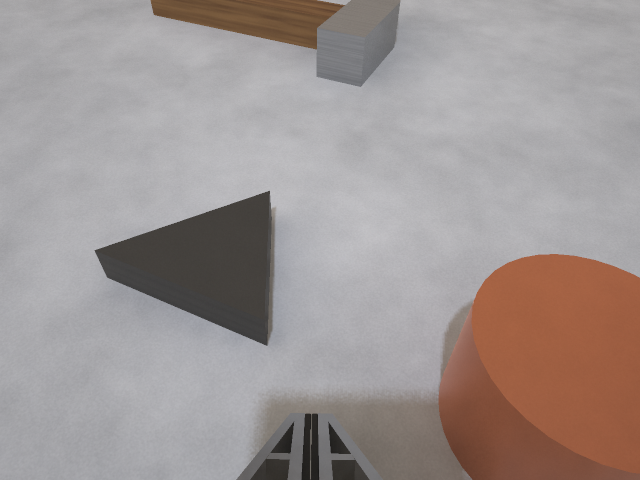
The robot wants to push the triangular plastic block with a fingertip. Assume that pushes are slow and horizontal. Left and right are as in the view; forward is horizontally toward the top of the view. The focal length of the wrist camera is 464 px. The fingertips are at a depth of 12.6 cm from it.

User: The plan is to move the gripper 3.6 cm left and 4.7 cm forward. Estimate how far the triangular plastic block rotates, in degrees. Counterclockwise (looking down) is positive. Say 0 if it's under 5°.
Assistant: 14

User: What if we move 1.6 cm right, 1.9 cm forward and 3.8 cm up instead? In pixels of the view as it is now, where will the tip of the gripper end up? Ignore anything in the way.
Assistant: (378, 291)
